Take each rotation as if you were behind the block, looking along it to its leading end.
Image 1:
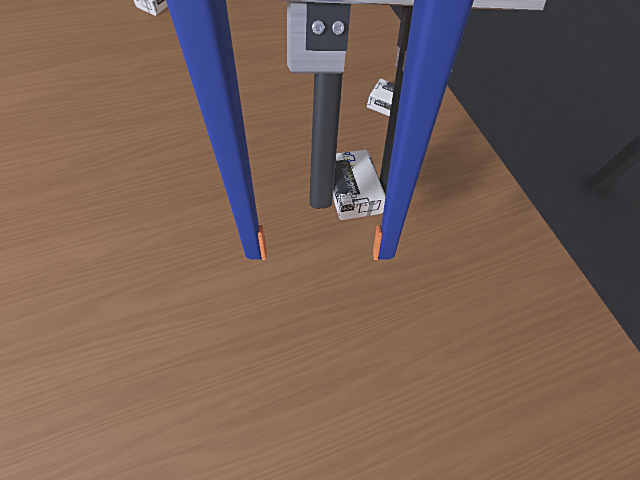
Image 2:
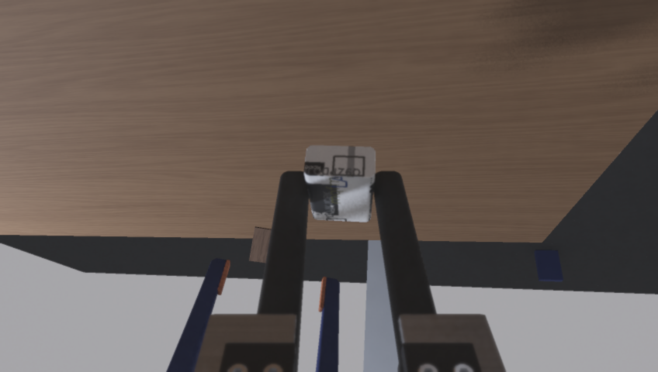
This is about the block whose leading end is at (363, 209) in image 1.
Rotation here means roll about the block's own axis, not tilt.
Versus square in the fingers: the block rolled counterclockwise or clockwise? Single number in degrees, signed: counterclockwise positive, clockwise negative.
-4.3
